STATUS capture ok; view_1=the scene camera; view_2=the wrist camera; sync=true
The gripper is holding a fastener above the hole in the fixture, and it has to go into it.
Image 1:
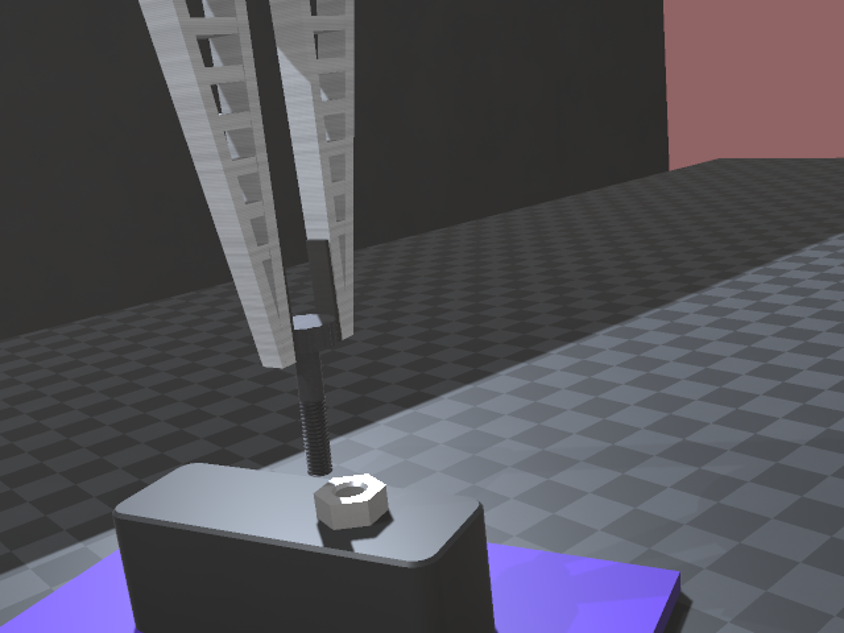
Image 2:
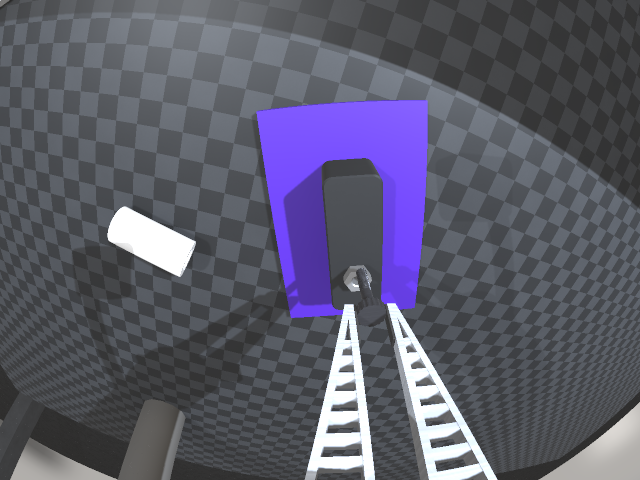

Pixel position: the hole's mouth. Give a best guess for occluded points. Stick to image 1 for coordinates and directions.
(349, 489)
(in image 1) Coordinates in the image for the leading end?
(320, 471)
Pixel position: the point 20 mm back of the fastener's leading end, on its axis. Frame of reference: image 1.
(310, 388)
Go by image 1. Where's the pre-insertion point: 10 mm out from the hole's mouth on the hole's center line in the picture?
(344, 447)
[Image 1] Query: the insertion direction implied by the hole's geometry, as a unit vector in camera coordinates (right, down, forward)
[0.10, 0.96, 0.26]
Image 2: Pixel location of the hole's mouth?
(358, 281)
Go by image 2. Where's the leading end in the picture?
(361, 272)
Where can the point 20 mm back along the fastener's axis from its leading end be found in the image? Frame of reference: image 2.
(366, 295)
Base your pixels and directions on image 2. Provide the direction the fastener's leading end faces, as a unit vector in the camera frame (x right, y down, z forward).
[-0.04, -0.51, 0.86]
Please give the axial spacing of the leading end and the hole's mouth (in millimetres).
2.5
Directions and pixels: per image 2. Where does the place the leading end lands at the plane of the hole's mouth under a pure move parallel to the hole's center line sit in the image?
(360, 269)
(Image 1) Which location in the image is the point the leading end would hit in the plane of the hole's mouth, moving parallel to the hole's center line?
(321, 482)
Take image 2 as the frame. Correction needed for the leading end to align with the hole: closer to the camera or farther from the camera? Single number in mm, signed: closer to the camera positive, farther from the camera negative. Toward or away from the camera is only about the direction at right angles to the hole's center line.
-8.3
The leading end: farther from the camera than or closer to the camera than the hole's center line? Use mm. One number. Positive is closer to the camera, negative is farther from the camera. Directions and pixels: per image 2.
+8.3
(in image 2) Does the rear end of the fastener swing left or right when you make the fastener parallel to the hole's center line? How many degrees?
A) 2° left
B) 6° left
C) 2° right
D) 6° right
A
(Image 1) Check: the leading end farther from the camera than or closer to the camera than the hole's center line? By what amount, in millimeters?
6.2 mm farther
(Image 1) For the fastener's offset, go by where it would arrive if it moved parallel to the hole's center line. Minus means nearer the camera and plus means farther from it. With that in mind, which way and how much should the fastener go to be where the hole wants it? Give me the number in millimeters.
-6.2 mm
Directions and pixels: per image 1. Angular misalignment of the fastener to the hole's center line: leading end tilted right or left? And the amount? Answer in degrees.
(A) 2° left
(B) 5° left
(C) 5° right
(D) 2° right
A
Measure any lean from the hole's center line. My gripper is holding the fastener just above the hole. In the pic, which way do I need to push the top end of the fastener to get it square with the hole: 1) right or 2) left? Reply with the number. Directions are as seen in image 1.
2
